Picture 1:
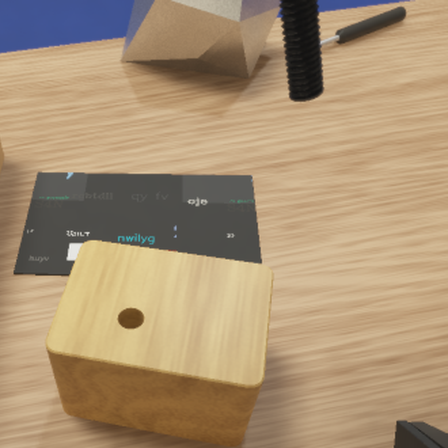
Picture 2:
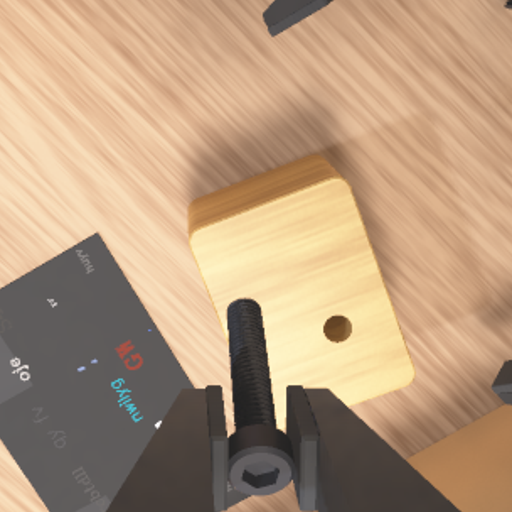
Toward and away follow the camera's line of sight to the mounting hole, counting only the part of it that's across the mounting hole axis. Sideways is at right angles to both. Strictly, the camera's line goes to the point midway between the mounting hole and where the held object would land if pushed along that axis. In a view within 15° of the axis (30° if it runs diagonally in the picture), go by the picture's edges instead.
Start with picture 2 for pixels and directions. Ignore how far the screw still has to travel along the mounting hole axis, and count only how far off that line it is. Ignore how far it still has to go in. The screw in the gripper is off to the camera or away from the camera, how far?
To the camera, 29 mm.
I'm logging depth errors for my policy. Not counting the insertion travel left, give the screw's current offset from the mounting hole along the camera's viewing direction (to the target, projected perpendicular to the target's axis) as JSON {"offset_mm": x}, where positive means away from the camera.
{"offset_mm": -29}
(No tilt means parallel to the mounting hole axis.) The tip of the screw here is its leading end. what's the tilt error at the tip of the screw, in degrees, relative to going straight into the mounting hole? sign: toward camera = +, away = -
+18°
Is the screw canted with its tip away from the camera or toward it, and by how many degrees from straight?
Tip toward the camera, 18°
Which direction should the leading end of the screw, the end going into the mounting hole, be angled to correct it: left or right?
left
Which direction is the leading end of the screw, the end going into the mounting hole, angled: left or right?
right
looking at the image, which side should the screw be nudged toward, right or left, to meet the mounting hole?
right
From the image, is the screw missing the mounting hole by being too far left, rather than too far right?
Yes
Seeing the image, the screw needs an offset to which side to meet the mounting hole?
The right
